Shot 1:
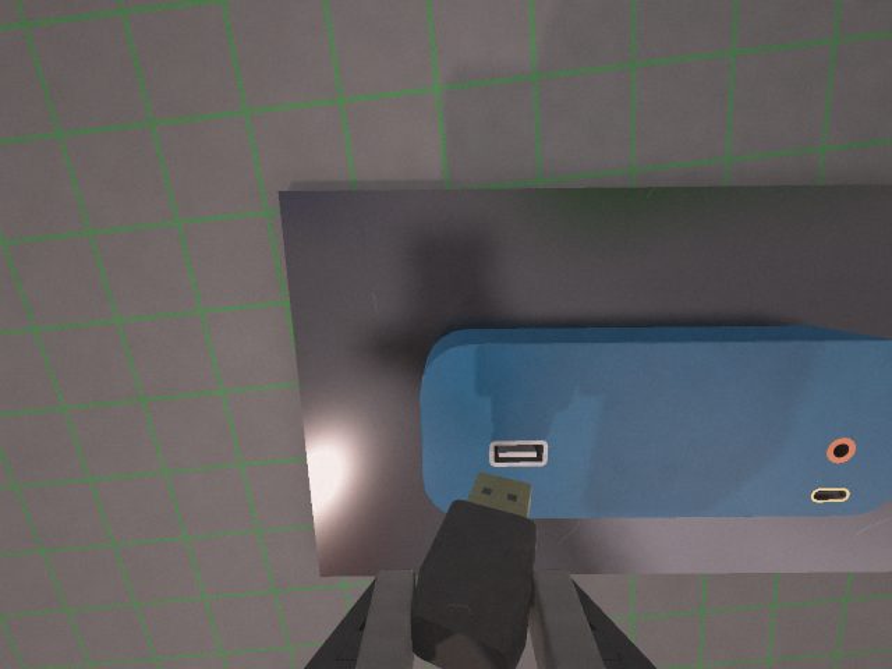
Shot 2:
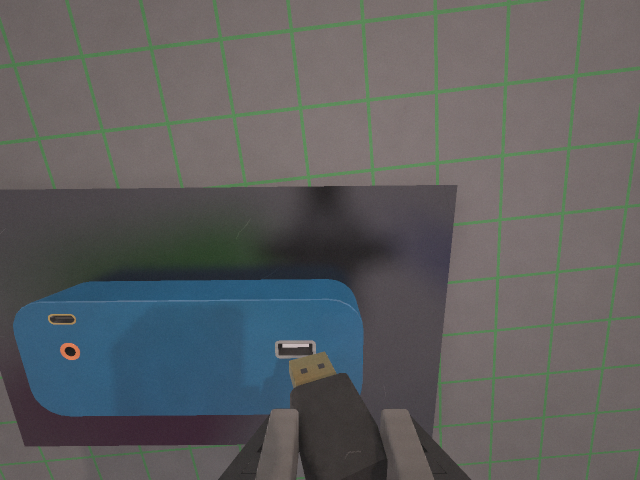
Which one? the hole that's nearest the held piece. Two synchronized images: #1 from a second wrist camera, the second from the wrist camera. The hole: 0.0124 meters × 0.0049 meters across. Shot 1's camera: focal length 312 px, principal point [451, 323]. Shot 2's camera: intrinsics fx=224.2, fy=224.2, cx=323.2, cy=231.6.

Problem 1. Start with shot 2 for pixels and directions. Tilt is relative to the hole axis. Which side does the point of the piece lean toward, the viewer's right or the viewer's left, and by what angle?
The viewer's left, 20°
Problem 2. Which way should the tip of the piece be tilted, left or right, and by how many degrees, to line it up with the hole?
Right, 20 degrees
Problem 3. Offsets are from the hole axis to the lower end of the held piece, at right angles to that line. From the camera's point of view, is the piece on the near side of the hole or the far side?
The near side.
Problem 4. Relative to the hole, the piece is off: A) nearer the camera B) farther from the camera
A
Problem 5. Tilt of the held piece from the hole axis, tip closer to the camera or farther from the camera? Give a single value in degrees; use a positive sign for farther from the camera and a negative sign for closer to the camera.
3
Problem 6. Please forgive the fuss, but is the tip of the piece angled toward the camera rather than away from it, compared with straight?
No
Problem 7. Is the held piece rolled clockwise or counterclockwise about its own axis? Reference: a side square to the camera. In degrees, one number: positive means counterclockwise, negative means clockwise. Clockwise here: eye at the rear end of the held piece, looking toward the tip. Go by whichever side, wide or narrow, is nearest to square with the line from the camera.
-17
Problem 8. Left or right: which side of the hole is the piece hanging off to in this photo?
right
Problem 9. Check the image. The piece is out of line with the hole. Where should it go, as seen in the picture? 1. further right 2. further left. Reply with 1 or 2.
2
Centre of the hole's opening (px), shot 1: [518, 453]
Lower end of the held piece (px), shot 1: [504, 485]
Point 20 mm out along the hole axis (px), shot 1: [540, 516]
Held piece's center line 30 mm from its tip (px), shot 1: [463, 629]
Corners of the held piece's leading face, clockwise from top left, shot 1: [478, 470], [531, 483], [530, 501], [478, 487]
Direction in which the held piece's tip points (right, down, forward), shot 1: [0.35, -0.19, 0.92]
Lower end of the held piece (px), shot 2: [307, 361]
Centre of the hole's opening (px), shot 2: [295, 349]
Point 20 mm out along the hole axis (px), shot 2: [286, 401]
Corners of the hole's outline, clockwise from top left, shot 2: [277, 343], [312, 343], [312, 355], [278, 355]
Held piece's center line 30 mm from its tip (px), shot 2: [350, 468]
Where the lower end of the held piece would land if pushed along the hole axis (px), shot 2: [309, 343]
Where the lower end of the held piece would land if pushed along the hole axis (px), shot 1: [498, 462]
